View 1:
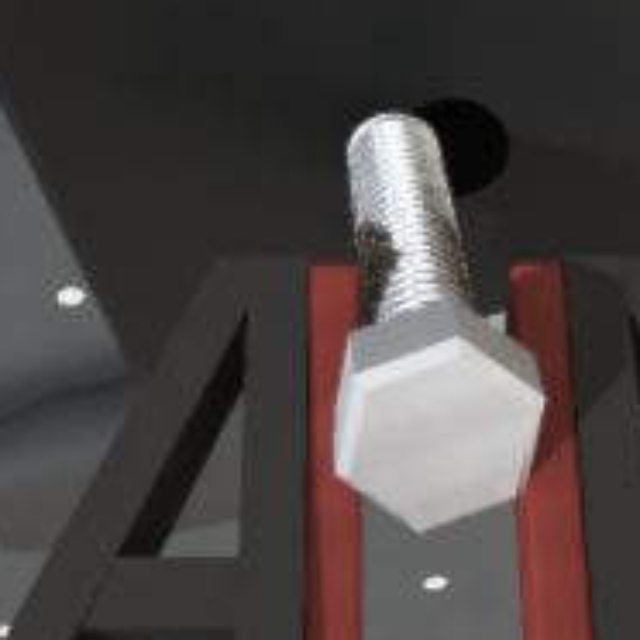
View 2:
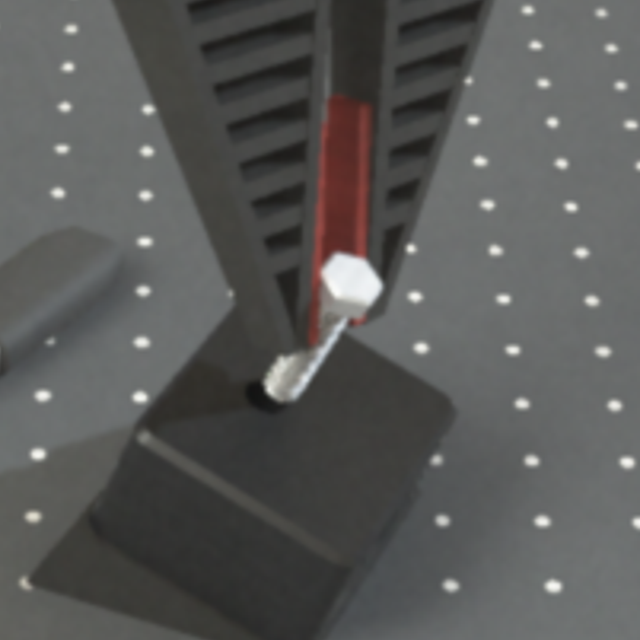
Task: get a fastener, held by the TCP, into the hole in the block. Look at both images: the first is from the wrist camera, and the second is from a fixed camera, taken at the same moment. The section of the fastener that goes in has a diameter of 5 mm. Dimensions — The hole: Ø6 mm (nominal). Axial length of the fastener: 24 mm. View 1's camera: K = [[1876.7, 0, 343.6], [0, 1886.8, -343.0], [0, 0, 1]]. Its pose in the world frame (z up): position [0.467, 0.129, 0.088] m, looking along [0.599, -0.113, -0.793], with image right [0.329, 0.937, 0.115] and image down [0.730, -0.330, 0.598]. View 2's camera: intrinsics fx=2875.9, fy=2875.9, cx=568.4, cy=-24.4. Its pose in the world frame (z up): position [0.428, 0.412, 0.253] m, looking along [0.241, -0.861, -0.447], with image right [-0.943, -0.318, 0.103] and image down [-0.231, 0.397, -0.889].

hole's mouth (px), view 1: (452,147)
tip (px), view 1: (393,153)
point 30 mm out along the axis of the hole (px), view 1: (495,606)
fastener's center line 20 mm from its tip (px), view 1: (431,384)
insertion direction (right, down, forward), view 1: [0.00, -0.32, 0.95]
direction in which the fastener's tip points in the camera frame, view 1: [-0.05, -0.23, 0.97]
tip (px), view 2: (281,387)
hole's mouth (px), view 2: (265,396)
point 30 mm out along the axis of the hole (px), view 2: (348,236)
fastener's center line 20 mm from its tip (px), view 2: (340,295)
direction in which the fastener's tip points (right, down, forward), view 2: [-0.44, 0.68, 0.58]
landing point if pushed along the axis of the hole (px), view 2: (280,389)
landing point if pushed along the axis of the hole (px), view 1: (393,149)
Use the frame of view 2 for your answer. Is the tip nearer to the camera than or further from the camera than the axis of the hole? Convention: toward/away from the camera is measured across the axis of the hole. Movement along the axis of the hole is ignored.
further
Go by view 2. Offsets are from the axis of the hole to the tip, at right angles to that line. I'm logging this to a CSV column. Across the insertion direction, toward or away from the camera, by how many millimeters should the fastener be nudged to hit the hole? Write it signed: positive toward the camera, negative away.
2.8
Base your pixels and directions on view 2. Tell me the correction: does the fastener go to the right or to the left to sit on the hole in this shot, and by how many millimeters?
To the left, 1.3 millimeters
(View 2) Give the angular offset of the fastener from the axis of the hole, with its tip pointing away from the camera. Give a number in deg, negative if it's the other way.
5.4
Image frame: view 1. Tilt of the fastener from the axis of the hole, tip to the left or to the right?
left
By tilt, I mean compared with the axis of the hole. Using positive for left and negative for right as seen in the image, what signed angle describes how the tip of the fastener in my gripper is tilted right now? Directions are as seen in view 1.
3.5°
